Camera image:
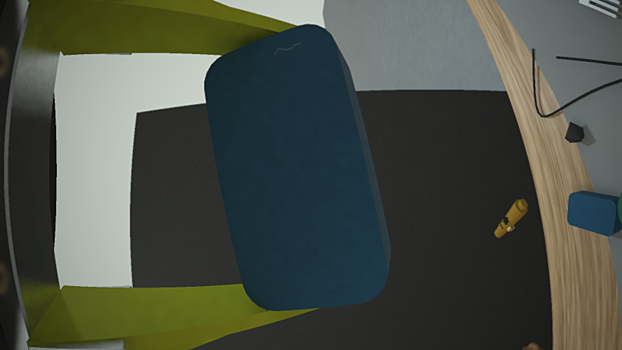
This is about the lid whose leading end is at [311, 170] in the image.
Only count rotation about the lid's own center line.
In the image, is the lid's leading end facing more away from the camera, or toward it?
away

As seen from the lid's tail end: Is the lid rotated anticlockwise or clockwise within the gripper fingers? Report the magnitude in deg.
12.8° anticlockwise

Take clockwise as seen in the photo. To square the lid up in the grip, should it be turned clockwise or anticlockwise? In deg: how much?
12.8° clockwise

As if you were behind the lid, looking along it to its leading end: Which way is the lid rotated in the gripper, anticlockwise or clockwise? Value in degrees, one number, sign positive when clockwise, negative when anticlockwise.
-12.8
